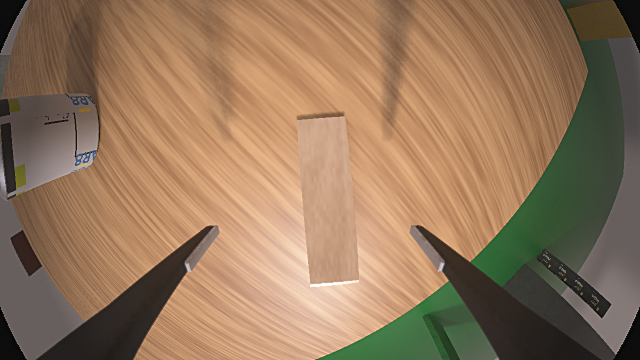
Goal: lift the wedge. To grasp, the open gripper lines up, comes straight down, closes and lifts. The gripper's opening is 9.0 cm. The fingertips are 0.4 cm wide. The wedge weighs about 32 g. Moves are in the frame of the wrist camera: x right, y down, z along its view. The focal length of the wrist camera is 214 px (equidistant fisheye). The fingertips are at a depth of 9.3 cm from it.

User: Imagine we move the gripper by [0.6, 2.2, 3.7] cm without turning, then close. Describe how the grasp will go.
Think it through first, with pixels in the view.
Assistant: Open fingertips: [255, 250] and [393, 248]
Their height above the table: 1.8 cm
Way in: clear.
The fingers overlap it by 1.7 cm from their tips.
Width at the pads: 2.8 cm
Once gripped, the pads press on it head-on.
Weight: about 32 g
Center of mass: [329, 217], 2.2 cm horizontally from the middle of where it's gripped
The pads can hold that.
Answer: It's held firmly, and lifts cleanly.
